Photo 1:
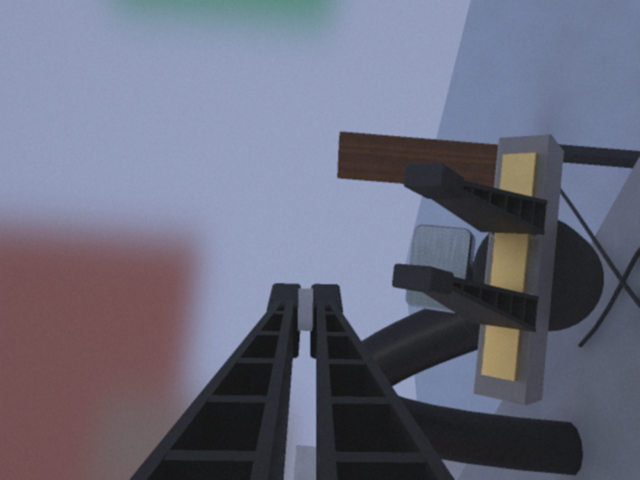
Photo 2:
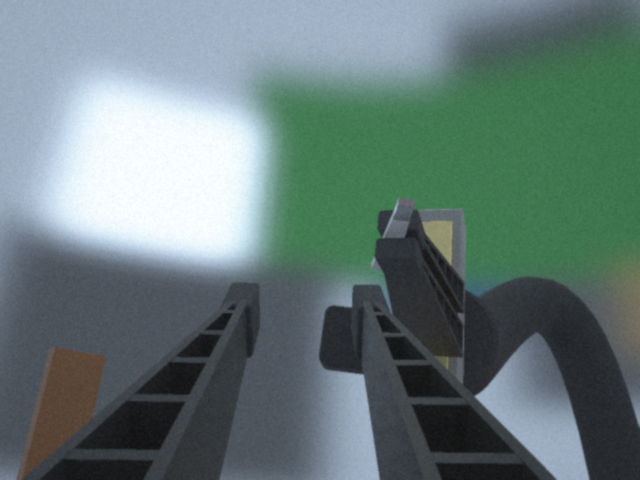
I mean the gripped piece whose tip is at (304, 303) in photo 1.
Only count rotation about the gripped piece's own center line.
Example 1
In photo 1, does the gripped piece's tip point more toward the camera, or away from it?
away

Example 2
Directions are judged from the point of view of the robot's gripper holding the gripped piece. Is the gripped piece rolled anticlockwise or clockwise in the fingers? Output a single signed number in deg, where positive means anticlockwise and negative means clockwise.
-0.3
